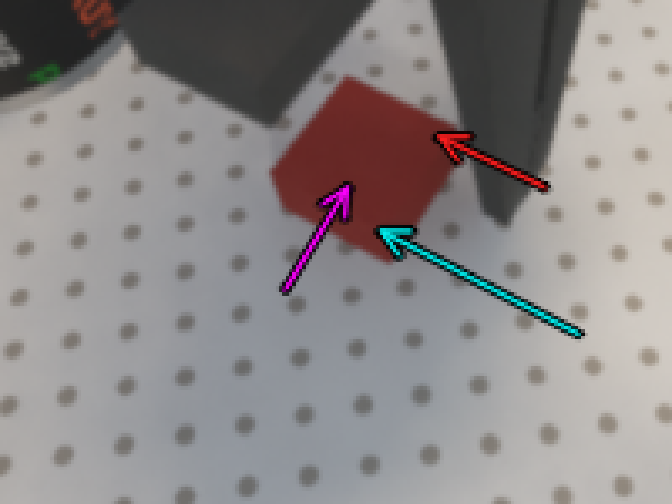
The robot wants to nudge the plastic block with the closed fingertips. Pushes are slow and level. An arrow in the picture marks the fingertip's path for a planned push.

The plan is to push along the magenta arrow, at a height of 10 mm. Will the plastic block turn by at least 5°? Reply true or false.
false
